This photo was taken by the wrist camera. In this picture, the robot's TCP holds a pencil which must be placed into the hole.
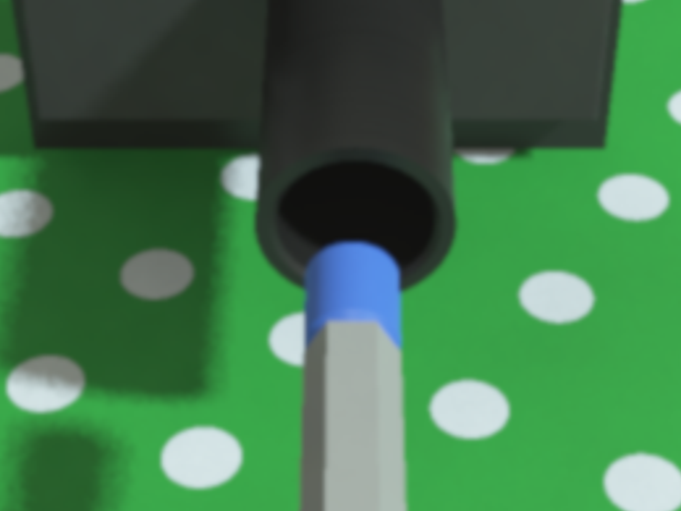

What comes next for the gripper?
It's lined up and straight, so slide it straight in.

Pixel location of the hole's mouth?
[355, 227]

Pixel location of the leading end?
[351, 271]

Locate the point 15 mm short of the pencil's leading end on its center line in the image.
[352, 380]

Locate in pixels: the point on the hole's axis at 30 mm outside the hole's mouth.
[355, 444]

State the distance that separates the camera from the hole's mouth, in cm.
18.7 cm

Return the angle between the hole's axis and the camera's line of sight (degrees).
41

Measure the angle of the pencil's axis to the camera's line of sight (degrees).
42

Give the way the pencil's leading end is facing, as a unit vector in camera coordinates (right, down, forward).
[0.00, -0.68, 0.73]

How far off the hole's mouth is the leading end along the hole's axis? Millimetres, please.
10 mm

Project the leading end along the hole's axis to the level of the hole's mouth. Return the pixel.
[351, 208]
